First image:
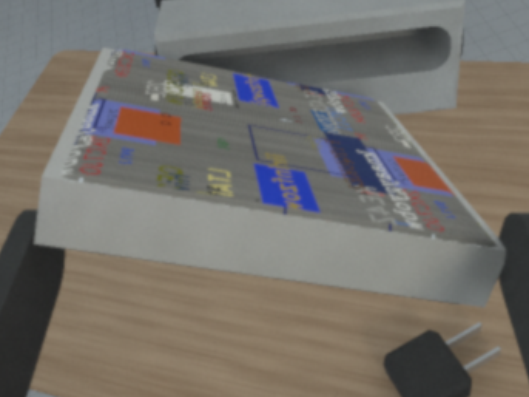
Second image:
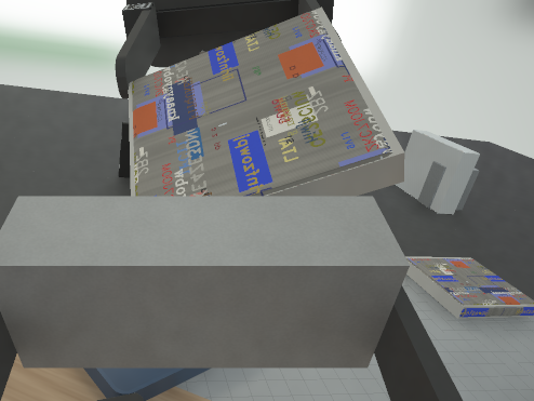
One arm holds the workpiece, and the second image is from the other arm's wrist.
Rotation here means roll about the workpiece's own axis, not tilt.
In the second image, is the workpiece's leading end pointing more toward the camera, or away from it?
toward

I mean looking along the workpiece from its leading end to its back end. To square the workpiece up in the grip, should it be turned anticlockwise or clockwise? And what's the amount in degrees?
clockwise, 13.7°
